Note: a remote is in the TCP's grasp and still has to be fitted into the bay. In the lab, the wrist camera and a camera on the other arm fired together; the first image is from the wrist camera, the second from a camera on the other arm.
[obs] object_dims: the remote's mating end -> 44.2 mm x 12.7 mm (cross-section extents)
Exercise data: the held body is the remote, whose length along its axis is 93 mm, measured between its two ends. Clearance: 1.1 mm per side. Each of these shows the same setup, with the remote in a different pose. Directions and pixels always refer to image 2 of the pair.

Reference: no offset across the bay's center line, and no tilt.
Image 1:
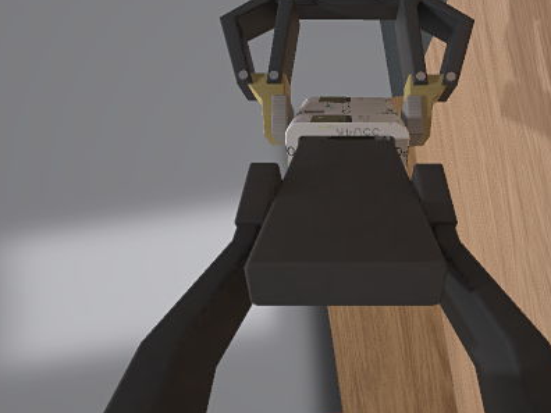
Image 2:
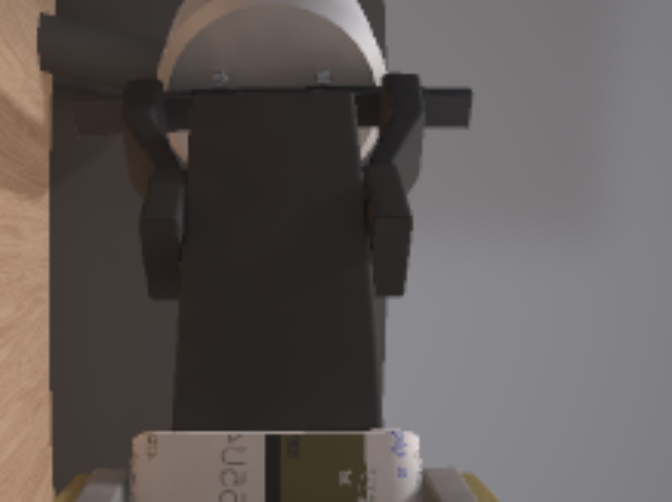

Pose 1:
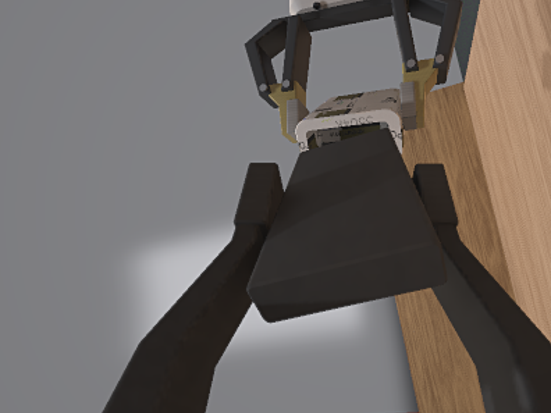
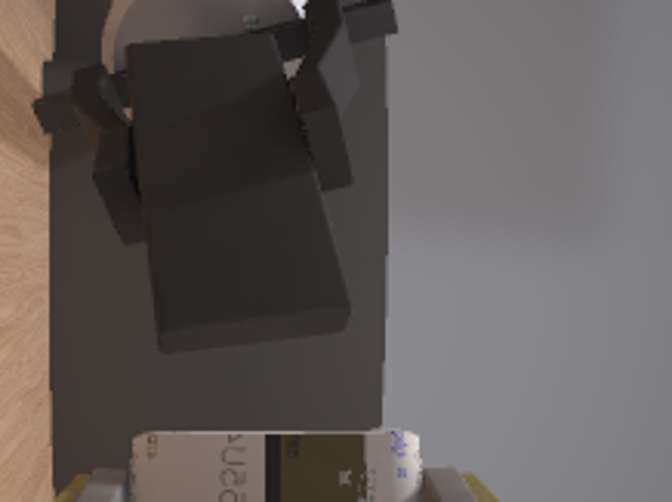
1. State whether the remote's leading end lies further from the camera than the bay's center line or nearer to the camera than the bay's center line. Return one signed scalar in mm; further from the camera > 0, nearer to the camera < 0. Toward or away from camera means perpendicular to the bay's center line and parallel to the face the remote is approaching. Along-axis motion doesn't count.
-1.3
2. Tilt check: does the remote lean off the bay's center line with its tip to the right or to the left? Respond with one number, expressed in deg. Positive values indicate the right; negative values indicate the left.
10.2
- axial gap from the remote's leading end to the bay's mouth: 26.6 mm

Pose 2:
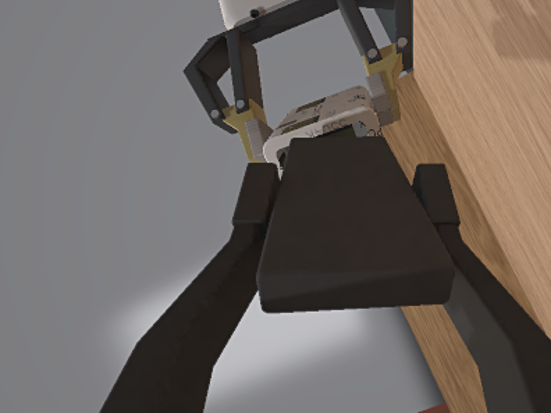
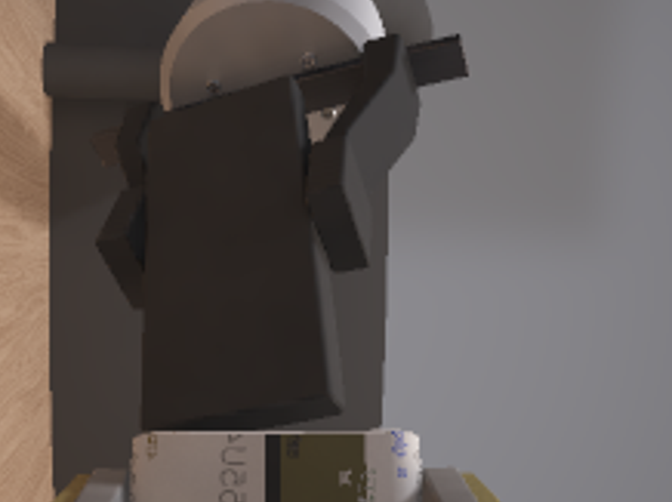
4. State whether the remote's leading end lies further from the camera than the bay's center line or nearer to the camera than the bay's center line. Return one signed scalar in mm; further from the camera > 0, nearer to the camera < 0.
0.9
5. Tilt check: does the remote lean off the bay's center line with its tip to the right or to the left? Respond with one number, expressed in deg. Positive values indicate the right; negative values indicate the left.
3.4
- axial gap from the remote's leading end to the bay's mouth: 5.9 mm
